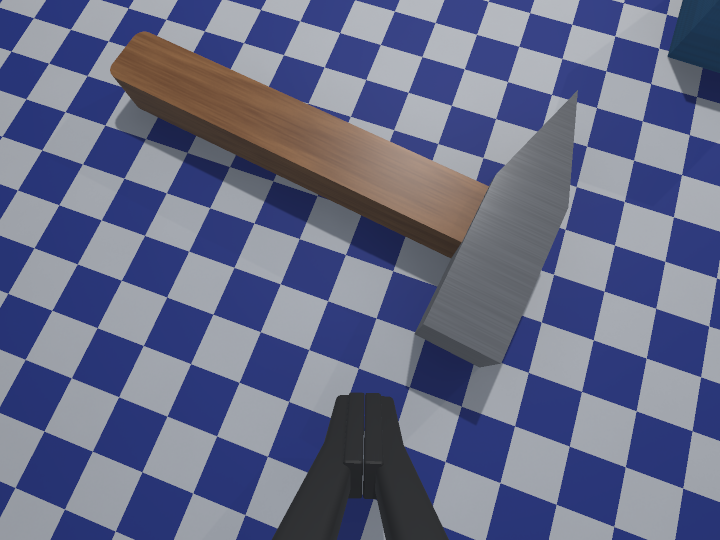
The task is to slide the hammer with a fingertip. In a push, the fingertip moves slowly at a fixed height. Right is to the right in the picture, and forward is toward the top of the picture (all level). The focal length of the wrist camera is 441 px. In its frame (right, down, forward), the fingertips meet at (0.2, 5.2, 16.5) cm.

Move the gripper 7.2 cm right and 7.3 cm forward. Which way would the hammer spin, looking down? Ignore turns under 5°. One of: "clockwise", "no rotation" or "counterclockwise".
counterclockwise

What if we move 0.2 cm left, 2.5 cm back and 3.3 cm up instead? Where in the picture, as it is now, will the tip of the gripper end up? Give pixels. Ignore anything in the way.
(356, 504)

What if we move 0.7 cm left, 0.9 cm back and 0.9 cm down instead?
(347, 429)

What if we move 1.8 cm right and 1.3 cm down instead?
(408, 406)

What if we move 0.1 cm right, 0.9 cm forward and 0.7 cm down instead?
(366, 383)
